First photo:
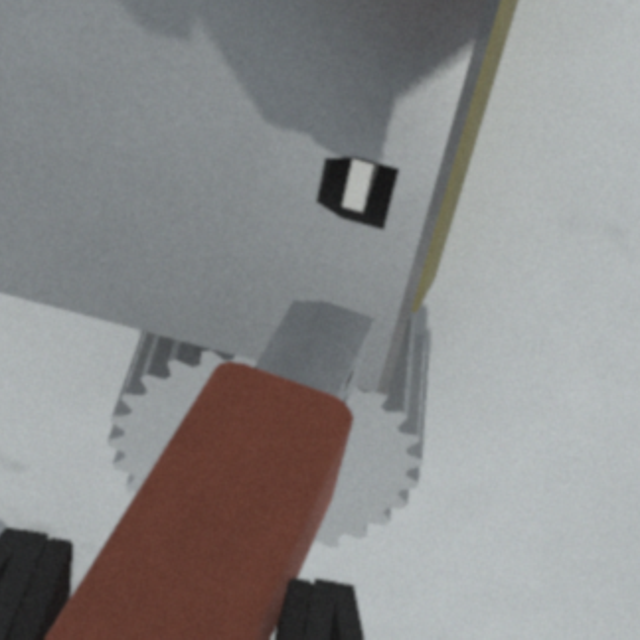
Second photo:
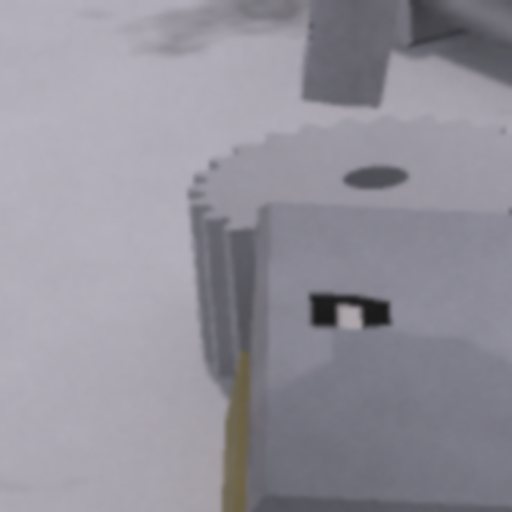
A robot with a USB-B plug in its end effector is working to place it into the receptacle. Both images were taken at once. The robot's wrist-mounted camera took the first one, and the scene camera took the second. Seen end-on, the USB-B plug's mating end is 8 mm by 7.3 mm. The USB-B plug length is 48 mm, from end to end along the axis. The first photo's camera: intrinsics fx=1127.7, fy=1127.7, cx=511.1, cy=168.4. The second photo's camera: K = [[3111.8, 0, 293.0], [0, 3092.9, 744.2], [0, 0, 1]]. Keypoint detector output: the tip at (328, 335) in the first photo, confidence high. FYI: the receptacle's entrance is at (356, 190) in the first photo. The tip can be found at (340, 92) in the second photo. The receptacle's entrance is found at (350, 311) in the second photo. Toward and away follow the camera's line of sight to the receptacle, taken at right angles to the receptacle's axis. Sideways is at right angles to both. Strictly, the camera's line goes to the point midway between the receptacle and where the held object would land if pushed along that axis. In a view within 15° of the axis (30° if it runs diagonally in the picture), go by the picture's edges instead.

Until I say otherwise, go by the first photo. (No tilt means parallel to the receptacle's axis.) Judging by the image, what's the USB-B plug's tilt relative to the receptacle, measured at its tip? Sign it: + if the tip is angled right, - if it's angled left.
6°
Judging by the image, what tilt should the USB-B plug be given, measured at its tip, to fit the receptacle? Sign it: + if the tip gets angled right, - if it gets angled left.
-6°
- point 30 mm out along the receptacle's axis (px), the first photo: (276, 399)
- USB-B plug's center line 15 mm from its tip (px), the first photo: (262, 459)
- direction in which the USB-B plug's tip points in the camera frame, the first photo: [0.21, -0.53, 0.82]
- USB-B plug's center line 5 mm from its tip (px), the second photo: (349, 40)
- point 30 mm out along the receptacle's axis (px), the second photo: (370, 0)
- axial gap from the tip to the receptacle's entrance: 21.3 mm
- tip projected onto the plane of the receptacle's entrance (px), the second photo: (326, 310)
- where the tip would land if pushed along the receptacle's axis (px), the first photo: (376, 196)
